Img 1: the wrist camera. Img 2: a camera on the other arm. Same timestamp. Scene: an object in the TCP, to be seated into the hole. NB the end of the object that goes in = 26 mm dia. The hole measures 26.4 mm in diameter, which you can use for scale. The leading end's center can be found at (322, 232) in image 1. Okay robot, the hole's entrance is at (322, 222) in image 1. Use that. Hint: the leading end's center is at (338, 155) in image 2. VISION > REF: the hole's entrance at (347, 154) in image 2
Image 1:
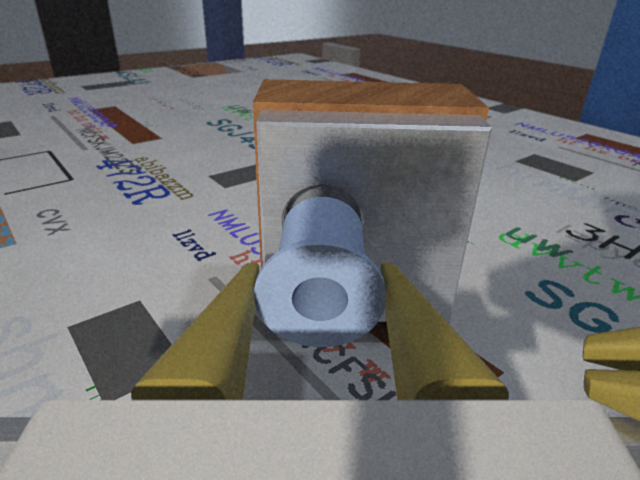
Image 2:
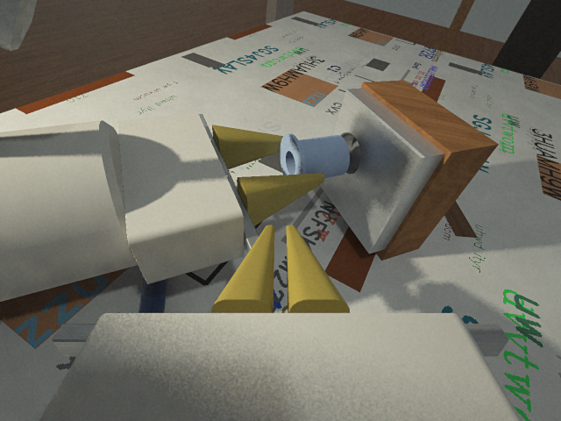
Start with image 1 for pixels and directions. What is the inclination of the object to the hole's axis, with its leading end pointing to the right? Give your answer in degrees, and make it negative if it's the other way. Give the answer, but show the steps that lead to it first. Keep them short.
Leading end at (322, 232)
30 mm back along its center line: (320, 290)
If it were straight, that would be at (323, 287)
The difference has a component of 3.0 px to the left
At about 3.68 px/mm, that's 3.0 / 3.68 = 0.8 mm
Its back end leans asin(0.8 / 30) = 2° that way, so its leading end points to the right
Final answer: +2
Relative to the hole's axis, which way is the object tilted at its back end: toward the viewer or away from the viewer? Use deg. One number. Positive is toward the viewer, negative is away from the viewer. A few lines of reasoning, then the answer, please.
Leading end at (322, 232)
30 mm back along its center line: (320, 290)
If it were straight, that would be at (323, 287)
The difference has a component of 3.4 px away from the viewer
At about 2.97 px/mm, that's 3.4 / 2.97 = 1.1 mm
Its back end leans asin(1.1 / 30) = 2° that way, so its leading end points toward the viewer
Final answer: -2
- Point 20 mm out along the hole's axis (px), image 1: (322, 254)
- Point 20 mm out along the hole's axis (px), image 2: (320, 158)
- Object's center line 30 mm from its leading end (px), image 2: (296, 162)
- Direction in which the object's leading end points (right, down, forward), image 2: [0.93, -0.20, 0.31]
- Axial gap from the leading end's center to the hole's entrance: 6.8 mm
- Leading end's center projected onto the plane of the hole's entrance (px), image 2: (347, 153)
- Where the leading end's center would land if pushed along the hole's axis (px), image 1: (322, 222)
